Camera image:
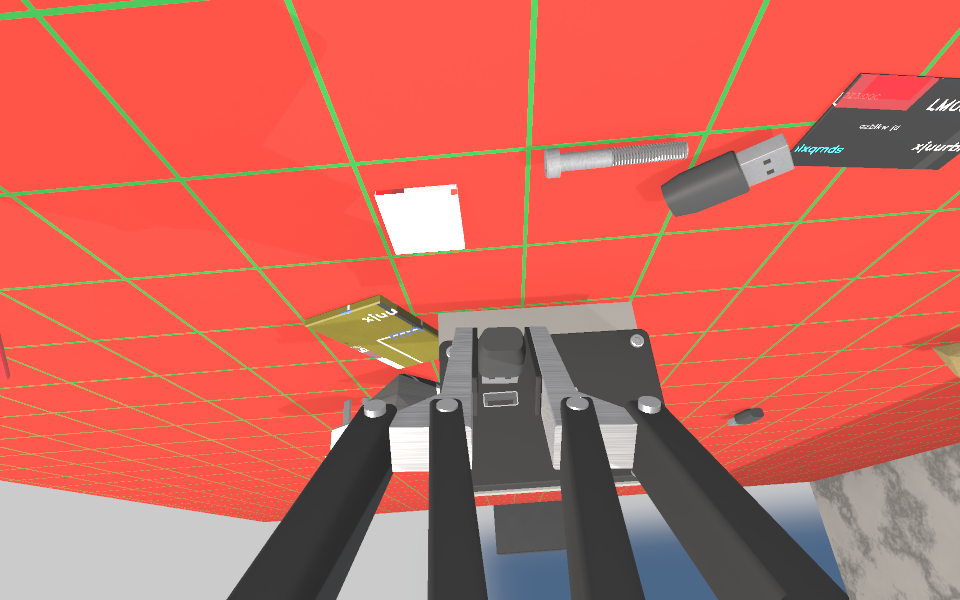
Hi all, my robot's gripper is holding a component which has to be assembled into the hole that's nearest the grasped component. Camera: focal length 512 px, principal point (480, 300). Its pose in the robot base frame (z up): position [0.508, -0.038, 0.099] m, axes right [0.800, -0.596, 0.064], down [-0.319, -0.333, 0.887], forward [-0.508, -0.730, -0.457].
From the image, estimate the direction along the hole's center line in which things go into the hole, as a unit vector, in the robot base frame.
[-0.59, -0.81, 0.00]
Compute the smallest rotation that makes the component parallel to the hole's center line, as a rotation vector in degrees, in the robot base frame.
[0, 0, 0]
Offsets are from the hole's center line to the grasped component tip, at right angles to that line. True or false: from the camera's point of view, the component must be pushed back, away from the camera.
False
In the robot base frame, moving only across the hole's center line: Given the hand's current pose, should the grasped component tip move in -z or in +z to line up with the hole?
+z
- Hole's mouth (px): (500, 399)
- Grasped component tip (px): (499, 377)
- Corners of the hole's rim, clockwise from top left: (484, 394), (516, 392), (517, 404), (484, 406)
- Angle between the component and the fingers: 47°
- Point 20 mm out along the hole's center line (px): (502, 382)
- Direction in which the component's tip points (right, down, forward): [0.01, 0.46, 0.89]
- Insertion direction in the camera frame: [0.01, 0.46, 0.89]
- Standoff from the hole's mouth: 0.022 m
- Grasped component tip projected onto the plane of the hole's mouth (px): (497, 395)
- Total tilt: 0°
